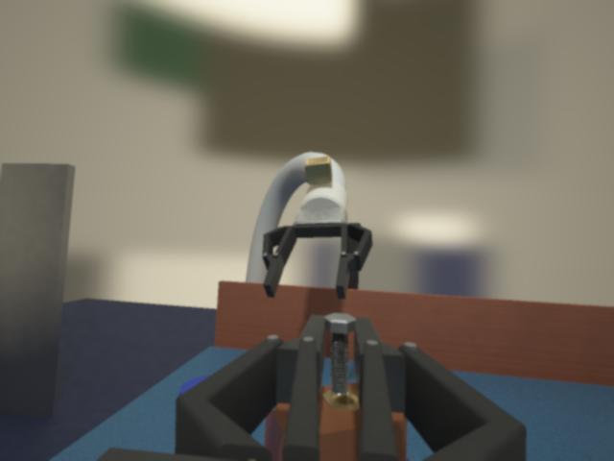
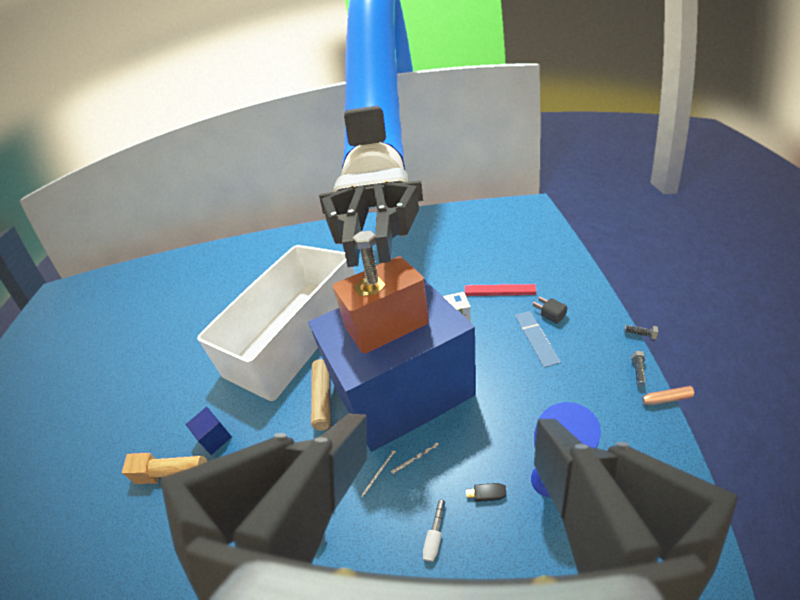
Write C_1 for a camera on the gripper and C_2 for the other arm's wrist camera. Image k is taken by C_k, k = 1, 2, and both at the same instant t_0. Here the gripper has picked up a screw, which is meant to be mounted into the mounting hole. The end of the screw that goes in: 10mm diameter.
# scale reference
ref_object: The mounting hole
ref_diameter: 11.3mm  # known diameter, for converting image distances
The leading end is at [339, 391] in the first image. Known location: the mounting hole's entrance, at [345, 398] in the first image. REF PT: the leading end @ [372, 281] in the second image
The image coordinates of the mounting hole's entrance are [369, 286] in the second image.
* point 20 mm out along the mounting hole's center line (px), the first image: [346, 361]
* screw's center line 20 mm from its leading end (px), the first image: [339, 355]
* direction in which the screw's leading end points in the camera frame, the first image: [-0.01, 1.00, -0.01]
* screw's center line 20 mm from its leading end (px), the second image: [368, 260]
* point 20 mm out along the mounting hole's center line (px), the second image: [364, 265]
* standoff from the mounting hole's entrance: 4 mm
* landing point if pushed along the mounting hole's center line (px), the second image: [373, 285]
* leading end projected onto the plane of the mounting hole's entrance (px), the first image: [338, 397]
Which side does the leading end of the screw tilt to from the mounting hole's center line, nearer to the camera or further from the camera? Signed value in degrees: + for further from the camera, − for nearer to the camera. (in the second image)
-3
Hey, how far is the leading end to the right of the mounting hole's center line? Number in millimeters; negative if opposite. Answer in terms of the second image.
3
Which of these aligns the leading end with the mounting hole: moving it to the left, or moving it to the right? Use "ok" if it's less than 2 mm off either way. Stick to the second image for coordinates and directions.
left
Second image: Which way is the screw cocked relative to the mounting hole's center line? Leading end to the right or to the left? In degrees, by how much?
left, 2°
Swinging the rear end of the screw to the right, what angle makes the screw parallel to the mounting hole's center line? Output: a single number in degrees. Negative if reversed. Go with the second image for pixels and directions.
-2
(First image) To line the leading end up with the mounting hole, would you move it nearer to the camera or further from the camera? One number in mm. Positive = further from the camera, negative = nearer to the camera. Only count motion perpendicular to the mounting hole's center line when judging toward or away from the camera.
1
